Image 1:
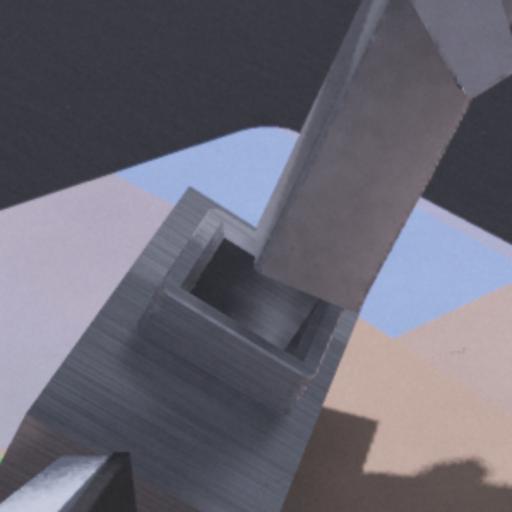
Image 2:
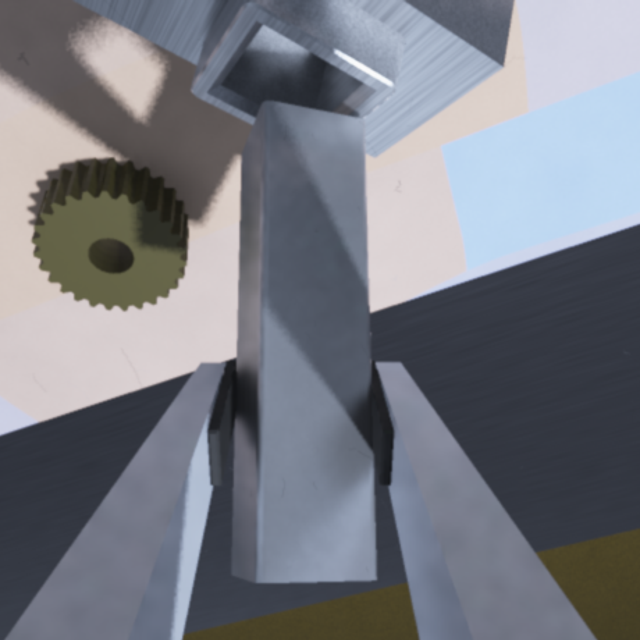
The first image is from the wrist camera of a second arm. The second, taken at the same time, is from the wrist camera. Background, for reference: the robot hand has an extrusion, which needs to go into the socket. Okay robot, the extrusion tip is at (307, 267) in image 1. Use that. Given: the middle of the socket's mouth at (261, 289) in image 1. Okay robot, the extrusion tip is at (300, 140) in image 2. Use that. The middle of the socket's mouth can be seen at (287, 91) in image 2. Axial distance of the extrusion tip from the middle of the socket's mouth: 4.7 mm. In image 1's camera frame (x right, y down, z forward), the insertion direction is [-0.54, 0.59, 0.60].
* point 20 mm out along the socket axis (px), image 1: (314, 208)
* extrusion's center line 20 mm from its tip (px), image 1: (354, 173)
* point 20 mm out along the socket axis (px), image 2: (264, 186)
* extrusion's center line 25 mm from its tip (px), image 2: (300, 258)
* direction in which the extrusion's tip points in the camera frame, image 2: [0.00, -0.97, 0.23]
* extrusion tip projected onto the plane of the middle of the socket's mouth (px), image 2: (305, 119)
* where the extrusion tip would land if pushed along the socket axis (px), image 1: (295, 285)
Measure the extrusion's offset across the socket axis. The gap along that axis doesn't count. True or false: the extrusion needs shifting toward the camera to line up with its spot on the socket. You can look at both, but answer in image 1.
True
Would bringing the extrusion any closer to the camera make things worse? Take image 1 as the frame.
No
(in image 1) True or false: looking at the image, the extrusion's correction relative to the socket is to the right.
False
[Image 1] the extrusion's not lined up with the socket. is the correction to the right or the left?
to the left
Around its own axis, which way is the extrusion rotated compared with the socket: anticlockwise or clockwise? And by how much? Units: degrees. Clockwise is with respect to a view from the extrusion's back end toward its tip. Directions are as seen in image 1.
anticlockwise, 11 degrees
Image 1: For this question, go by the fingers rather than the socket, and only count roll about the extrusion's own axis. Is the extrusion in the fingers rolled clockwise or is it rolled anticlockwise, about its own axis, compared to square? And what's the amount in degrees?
clockwise, 17 degrees
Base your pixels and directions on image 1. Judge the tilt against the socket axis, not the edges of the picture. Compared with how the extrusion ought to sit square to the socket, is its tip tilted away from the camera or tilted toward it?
Toward it
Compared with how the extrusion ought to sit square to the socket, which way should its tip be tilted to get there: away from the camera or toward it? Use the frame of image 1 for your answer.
Away from the camera
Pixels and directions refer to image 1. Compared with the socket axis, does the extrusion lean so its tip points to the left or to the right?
right
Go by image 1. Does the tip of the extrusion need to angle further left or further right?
Further left
